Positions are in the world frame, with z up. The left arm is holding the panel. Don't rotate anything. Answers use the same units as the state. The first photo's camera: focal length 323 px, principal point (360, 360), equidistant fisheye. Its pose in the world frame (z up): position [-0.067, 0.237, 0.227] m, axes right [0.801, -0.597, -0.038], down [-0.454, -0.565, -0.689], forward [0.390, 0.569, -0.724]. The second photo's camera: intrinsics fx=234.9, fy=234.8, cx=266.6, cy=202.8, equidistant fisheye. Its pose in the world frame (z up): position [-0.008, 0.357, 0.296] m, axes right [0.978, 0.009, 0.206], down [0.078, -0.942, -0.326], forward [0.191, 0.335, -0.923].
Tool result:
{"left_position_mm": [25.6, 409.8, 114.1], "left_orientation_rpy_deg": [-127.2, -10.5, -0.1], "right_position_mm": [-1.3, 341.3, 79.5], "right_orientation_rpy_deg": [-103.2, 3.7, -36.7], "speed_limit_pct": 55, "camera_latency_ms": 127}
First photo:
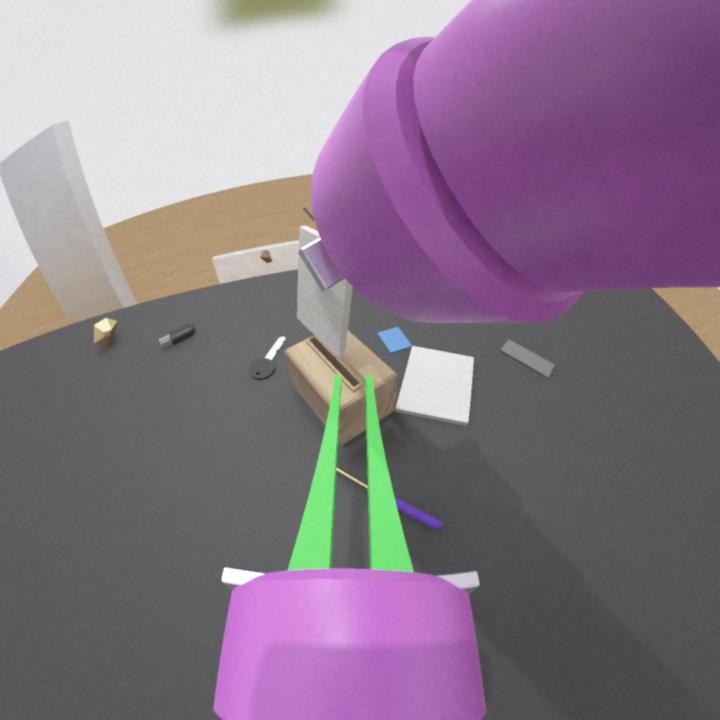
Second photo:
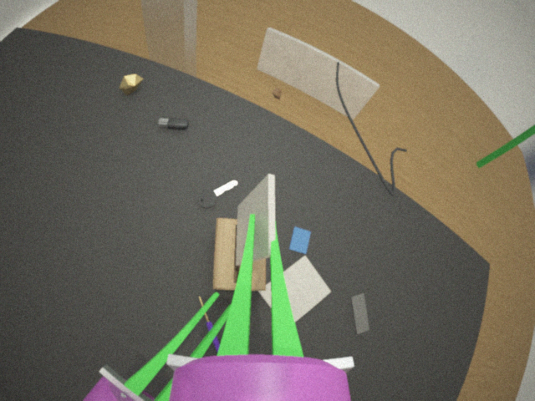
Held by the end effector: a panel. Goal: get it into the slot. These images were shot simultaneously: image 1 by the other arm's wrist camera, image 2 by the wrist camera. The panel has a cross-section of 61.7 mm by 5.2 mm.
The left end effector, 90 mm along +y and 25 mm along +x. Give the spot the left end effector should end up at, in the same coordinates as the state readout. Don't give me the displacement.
[50.6, 499.8, 114.1]
